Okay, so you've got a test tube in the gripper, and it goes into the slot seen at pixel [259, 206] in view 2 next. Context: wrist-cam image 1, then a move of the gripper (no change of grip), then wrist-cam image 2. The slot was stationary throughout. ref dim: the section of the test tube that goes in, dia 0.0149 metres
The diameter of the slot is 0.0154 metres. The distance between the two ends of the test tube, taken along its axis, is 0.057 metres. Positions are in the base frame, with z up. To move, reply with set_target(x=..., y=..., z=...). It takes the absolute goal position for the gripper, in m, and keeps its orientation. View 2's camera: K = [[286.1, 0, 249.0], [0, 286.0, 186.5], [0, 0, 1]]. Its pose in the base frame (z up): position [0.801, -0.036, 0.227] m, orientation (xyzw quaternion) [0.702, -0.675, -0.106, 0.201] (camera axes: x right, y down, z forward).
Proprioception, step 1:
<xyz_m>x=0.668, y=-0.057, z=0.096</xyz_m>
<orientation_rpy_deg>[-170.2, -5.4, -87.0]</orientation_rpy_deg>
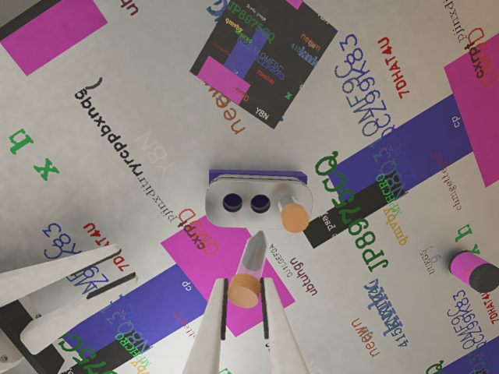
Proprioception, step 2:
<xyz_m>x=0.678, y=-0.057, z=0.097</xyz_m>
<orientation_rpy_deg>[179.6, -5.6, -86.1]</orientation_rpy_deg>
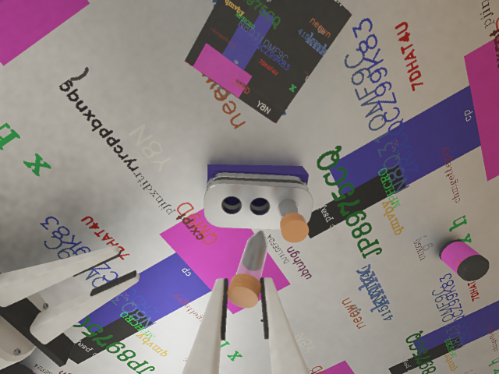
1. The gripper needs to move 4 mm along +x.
set_target(x=0.682, y=-0.057, z=0.097)

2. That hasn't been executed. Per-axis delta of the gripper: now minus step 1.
x=0.010, y=0.000, z=0.001
